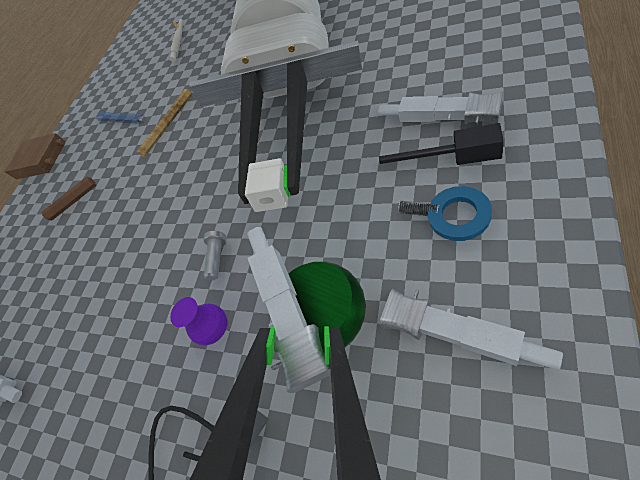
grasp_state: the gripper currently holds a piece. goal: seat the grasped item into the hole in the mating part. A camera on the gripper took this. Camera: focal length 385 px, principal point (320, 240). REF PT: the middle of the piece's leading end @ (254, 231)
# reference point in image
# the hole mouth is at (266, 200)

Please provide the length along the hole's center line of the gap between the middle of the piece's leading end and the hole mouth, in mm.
22 mm

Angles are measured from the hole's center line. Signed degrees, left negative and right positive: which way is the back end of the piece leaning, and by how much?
+22°

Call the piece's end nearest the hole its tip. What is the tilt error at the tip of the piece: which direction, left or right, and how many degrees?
Left, 22°

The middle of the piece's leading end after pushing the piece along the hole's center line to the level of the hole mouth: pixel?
(258, 197)

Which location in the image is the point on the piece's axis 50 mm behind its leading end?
(287, 318)

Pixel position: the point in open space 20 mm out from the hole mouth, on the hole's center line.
(263, 230)

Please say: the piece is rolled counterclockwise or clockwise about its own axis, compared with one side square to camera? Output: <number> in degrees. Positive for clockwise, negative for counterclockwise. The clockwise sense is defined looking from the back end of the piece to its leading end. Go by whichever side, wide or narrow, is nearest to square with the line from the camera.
-14

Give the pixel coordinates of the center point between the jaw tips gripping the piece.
(299, 335)

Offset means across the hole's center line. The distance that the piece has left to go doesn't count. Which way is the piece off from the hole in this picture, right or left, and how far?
Left, 4 mm

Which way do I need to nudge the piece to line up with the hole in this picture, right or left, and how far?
Right, 4 mm

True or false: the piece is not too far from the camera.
True

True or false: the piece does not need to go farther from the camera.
False

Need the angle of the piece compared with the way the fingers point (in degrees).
48 degrees

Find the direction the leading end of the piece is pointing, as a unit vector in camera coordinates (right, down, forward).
[-0.38, -0.78, 0.51]

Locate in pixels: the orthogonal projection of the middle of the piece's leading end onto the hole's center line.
(263, 233)

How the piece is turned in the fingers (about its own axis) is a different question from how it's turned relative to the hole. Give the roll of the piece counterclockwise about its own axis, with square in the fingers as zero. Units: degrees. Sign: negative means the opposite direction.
+18
